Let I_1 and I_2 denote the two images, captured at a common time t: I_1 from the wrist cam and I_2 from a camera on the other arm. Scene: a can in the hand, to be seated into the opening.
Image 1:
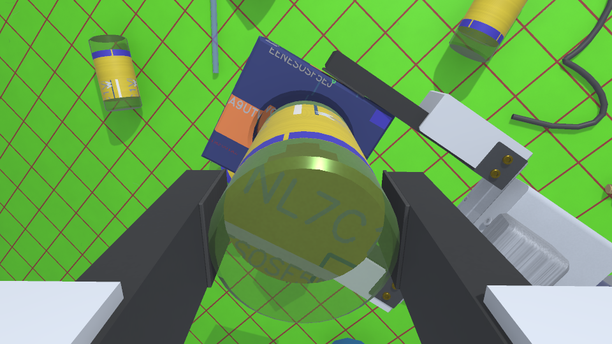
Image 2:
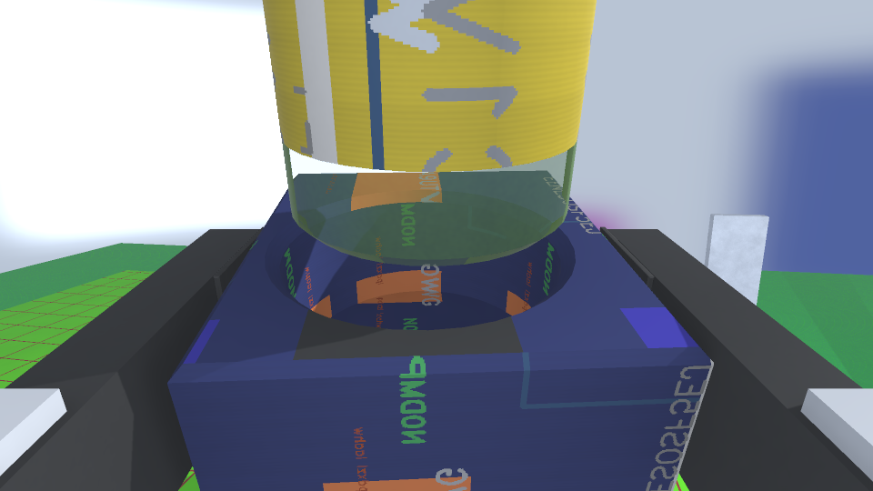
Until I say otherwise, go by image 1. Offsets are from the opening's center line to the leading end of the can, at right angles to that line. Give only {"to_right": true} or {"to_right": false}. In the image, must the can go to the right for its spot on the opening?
{"to_right": false}
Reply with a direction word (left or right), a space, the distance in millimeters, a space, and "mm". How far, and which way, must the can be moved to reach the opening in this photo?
left 2 mm
